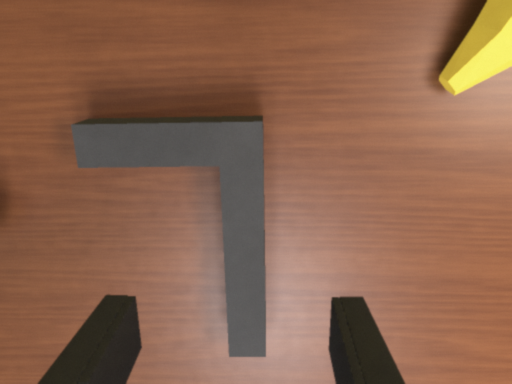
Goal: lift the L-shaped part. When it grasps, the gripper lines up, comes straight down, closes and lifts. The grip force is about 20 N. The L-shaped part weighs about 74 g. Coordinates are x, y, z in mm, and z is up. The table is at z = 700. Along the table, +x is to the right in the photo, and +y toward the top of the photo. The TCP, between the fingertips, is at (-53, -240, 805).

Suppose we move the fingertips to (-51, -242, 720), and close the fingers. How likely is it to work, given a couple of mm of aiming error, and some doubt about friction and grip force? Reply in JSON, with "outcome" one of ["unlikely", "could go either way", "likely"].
{"outcome": "could go either way"}
